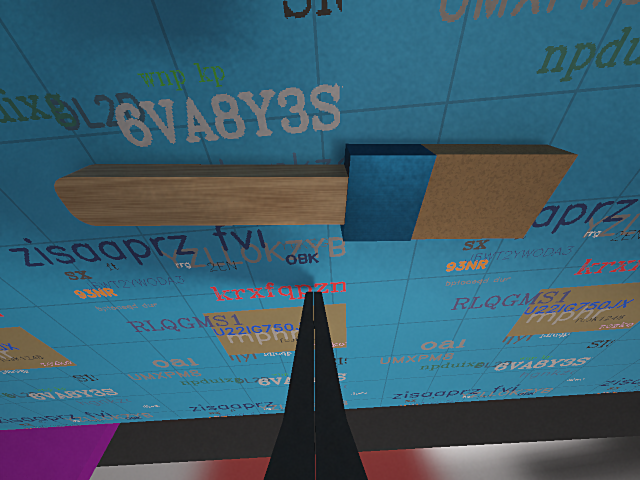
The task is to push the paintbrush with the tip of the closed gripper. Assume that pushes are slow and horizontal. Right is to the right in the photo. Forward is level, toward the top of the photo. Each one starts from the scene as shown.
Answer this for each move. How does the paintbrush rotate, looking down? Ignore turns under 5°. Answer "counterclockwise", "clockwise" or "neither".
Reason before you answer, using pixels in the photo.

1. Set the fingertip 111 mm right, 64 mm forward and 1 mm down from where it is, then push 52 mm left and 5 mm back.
Center of mass: [340, 194]
Path: [631, 163] to [476, 179]
The line of the push goes through the center of mass.
That leaves almost no lever to turn it.
Answer: neither

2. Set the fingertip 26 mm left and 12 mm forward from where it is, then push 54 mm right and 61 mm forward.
Center of mass: [340, 194]
Path: [257, 280] to [402, 139]
Looking along the push, its line passes 1 mm right of the center of mass.
That leaves almost no lever to turn it.
Answer: neither

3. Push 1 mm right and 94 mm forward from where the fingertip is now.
Center of mass: [340, 194]
Path: [313, 295] to [311, 53]
Looking along the push, its line passes 10 mm left of the center of mass.
Pushing on the left turns it clockwise.
Answer: clockwise

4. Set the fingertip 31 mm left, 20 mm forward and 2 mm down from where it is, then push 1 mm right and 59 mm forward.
Center of mass: [340, 194]
Path: [244, 265] to [208, 118]
Looking along the push, its line passes 41 mm left of the center of mass.
Pushing on the left turns it clockwise.
Answer: clockwise
